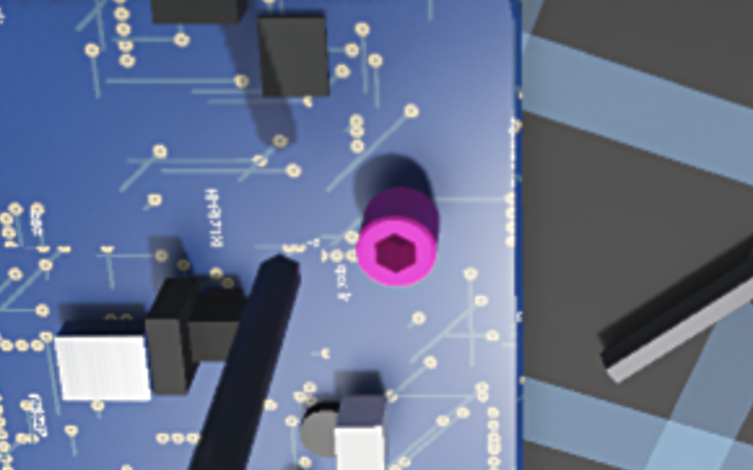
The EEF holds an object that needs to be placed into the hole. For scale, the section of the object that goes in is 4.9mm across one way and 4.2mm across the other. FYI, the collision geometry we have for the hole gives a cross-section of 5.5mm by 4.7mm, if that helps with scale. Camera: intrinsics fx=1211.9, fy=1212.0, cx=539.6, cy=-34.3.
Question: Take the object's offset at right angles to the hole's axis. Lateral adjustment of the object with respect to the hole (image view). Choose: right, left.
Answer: Right
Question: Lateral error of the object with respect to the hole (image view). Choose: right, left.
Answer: Left
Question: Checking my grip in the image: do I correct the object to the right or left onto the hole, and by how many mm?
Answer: Right, 11.7 mm
